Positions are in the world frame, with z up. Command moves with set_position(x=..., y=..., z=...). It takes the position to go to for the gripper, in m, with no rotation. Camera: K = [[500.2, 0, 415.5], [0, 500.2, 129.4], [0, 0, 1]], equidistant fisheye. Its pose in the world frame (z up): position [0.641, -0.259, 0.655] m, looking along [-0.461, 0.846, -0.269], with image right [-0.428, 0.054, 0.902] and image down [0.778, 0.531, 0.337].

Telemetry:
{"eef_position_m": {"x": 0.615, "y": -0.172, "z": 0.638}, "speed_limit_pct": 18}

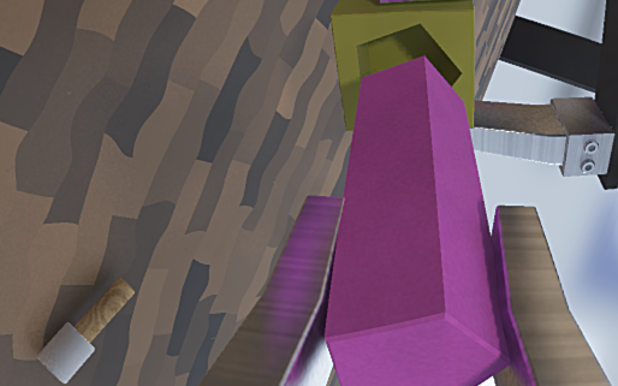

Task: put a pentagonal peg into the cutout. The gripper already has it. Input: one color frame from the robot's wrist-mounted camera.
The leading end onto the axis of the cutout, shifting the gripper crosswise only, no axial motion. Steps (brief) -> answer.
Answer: Now at {"x": 0.615, "y": -0.172, "z": 0.638}
Move by {"x": 0.001, "y": 0.000, "z": -0.002}
x: 0.615 + 0.001 = 0.616
y: -0.172 + 0.000 = -0.172
z: 0.638 - 0.002 = 0.636
=> set_position(x=0.616, y=-0.172, z=0.636)

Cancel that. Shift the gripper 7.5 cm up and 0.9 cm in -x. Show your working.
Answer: Now at {"x": 0.615, "y": -0.172, "z": 0.638}
Move by {"x": -0.009, "y": 0.000, "z": 0.075}
x: 0.615 - 0.009 = 0.606
y: -0.172 + 0.000 = -0.172
z: 0.638 + 0.075 = 0.713
=> set_position(x=0.606, y=-0.172, z=0.713)
